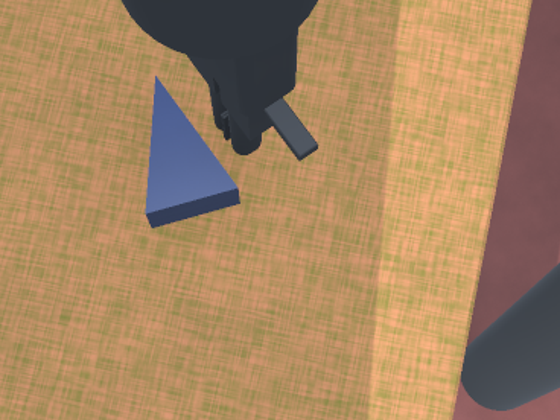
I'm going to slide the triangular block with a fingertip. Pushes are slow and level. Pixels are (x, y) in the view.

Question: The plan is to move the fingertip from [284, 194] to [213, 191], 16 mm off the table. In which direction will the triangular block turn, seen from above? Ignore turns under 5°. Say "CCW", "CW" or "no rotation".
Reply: CW
